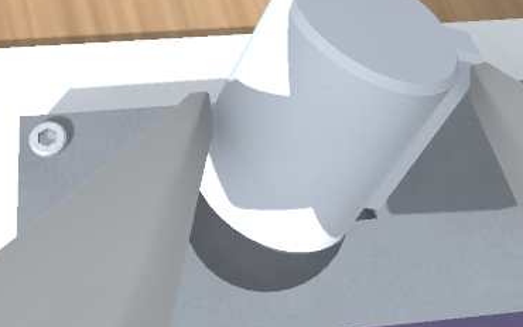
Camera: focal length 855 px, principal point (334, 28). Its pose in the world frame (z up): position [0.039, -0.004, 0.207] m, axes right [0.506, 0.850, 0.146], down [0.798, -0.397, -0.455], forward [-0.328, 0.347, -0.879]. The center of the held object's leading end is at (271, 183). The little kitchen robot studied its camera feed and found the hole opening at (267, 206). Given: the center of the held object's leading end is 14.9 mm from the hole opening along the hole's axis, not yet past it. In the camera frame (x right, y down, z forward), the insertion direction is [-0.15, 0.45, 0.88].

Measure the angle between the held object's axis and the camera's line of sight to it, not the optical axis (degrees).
49
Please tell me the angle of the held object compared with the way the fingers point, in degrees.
75
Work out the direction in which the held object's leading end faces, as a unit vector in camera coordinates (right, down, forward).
[-0.45, 0.74, 0.50]
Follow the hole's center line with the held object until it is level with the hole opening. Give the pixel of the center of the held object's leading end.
(265, 205)
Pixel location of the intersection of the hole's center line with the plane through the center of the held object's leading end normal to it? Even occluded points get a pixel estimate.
(273, 183)
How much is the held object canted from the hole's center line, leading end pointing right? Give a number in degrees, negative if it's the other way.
-13
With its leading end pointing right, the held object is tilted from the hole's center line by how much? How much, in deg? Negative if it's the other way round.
-13
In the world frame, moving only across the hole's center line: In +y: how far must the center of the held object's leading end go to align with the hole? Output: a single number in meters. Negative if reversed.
0.000
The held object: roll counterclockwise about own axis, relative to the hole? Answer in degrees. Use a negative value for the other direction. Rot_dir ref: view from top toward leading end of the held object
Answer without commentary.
-1
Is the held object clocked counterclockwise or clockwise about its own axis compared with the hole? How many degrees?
1° clockwise
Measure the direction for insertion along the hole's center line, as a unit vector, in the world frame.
[0.00, 0.00, -1.00]
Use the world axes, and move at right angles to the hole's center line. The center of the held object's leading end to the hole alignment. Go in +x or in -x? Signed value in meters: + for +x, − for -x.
0.000
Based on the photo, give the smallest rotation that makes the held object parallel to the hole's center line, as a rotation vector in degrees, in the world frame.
[31, 12, 0]
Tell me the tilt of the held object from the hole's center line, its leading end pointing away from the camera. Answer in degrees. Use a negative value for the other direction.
-31
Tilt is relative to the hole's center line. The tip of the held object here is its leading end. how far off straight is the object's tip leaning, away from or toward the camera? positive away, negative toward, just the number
-31°
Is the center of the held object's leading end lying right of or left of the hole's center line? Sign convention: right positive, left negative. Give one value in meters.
0.000
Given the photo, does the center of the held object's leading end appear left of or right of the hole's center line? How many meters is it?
0.000 m
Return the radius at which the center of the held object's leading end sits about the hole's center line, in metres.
0.000
